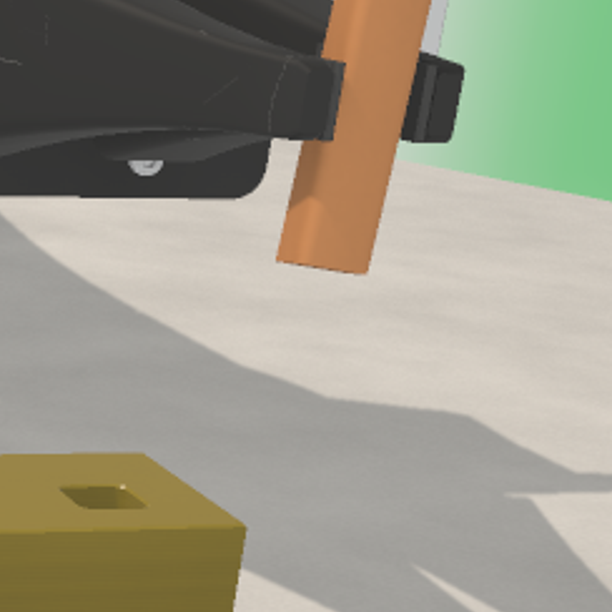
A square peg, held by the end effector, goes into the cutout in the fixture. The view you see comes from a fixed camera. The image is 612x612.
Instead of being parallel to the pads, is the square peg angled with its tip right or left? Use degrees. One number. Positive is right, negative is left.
-9
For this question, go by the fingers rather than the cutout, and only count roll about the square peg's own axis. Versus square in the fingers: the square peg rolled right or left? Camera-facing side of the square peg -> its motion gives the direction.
left
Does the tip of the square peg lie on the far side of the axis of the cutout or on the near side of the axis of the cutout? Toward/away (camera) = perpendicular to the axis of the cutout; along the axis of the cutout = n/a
near side
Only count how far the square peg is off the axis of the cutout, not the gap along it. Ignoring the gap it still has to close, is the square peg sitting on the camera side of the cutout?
Yes
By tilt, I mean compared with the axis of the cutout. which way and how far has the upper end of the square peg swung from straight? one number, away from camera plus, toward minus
+12°
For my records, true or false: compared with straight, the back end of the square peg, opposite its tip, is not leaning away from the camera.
False
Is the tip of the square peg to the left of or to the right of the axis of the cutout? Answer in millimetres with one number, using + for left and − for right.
-19
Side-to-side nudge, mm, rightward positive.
-19 mm
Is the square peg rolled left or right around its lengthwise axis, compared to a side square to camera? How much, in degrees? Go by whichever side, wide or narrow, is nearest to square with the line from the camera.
21 degrees right
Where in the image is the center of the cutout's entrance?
(103, 496)
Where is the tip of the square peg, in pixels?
(320, 268)
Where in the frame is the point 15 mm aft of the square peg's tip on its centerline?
(354, 121)
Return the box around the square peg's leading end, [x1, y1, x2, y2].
[271, 260, 371, 275]
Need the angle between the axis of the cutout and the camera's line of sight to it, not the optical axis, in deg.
72
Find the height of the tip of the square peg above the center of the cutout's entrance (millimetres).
29
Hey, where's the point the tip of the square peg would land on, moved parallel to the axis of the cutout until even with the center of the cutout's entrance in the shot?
(275, 528)
